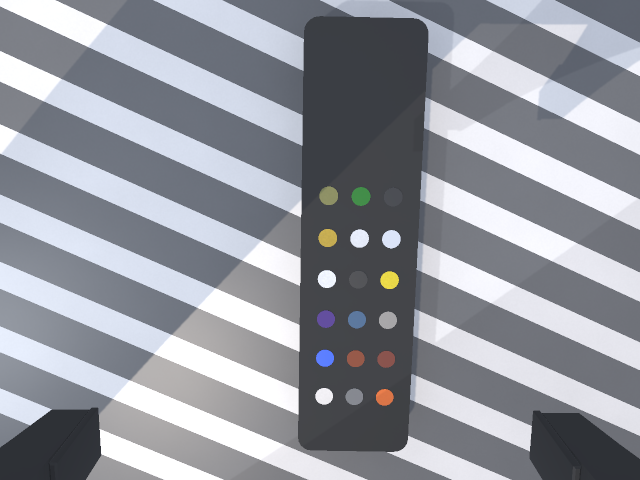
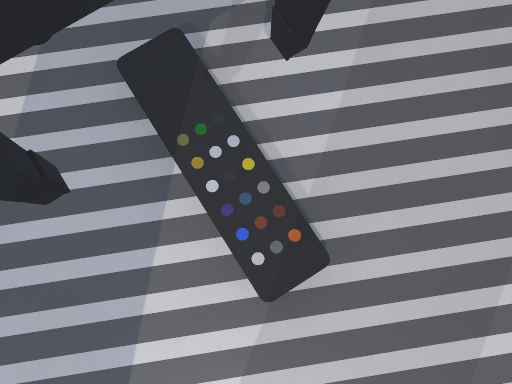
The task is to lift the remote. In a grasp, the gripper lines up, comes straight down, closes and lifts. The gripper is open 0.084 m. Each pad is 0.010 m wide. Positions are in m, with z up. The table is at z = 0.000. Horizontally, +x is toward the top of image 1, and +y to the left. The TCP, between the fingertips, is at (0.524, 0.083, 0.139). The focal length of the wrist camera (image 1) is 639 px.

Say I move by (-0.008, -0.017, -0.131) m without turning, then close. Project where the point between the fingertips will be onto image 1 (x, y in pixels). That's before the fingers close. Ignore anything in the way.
(359, 288)

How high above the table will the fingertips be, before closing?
0.008 m

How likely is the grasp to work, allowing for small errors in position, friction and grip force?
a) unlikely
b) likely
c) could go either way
b

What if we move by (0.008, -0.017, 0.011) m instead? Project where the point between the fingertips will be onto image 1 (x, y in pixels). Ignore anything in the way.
(410, 421)

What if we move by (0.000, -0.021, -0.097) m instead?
(379, 293)

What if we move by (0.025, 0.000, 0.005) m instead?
(315, 319)

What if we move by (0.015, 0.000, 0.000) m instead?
(315, 359)

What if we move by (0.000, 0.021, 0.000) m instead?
(207, 432)

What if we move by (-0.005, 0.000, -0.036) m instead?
(316, 380)
